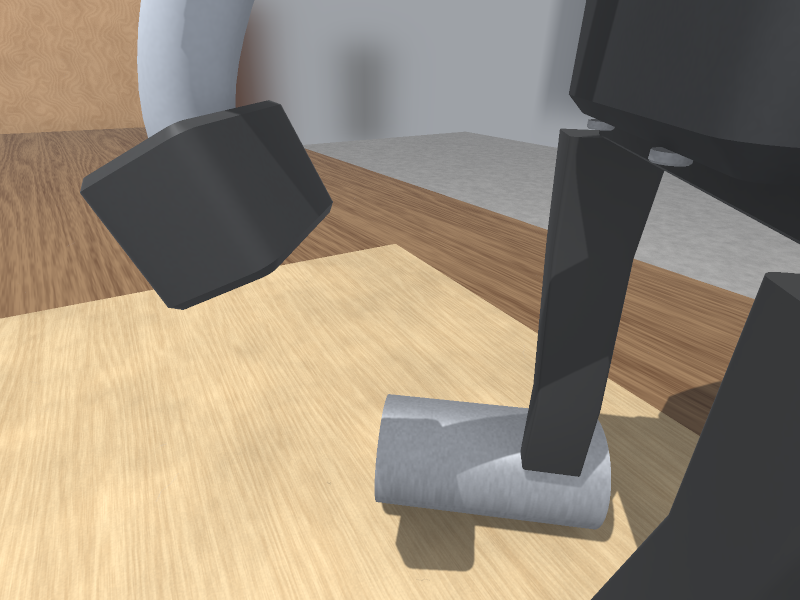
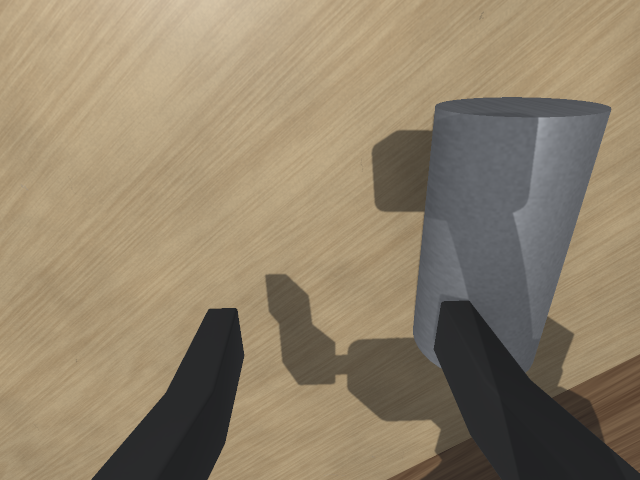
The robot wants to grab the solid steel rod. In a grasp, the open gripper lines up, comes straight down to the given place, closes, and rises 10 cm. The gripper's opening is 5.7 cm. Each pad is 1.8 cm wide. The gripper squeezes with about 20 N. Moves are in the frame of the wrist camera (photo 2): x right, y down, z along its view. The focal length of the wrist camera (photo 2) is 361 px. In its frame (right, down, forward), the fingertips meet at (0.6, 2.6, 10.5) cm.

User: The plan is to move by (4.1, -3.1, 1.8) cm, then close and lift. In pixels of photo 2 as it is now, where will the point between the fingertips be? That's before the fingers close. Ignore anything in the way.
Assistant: (456, 227)

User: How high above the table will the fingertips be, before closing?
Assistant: 0.9 cm

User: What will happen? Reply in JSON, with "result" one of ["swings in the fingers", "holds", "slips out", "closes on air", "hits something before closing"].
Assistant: {"result": "holds"}

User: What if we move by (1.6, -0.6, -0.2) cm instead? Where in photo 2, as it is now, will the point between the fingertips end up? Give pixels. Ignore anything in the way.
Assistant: (394, 309)

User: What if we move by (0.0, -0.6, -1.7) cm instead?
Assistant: (343, 322)

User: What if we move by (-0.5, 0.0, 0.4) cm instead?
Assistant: (323, 327)

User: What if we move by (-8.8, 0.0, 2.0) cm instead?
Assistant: (82, 315)
